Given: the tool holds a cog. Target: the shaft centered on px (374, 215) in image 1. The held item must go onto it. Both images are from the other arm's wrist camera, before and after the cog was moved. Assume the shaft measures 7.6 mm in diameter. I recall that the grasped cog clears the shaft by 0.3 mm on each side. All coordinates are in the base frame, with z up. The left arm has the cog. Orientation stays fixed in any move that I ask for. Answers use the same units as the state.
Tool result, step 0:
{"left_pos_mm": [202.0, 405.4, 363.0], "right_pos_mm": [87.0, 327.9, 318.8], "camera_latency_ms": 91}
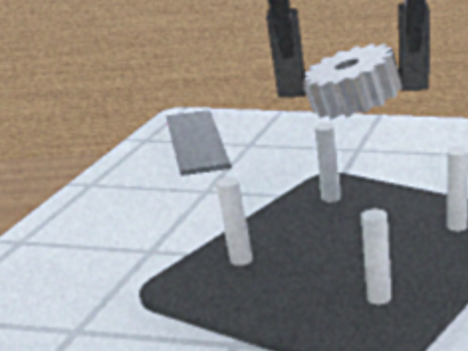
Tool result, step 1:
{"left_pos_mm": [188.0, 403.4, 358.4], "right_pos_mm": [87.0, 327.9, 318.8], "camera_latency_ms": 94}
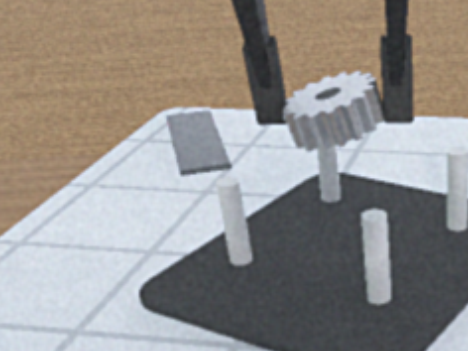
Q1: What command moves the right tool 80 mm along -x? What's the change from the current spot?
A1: [-80.0, 0.0, 0.0]
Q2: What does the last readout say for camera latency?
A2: 94 ms
